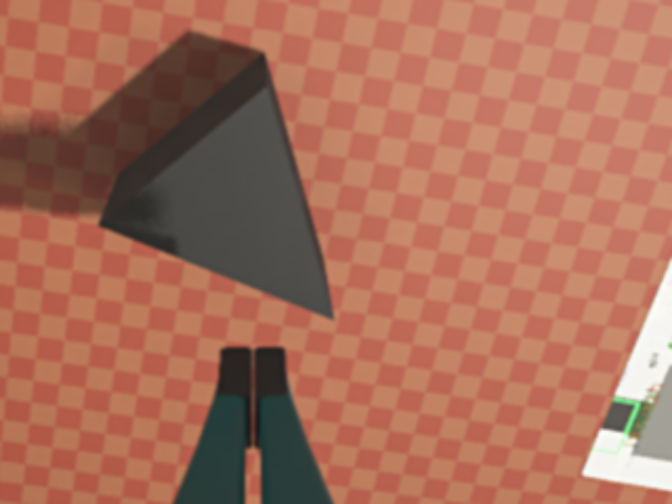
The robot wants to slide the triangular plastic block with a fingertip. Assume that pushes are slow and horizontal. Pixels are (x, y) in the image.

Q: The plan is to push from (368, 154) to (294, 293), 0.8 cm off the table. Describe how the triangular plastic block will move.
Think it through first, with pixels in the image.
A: In the image, it goes mostly down.
The center of mass is at (235, 188). Projected to the push's height, it's at (235, 176).
The push's line passes right of the center of mass.
Pushing down, right of the center of mass, turns it clockwise.
Answer: It slides, and turns clockwise by about 25° (seen from above).
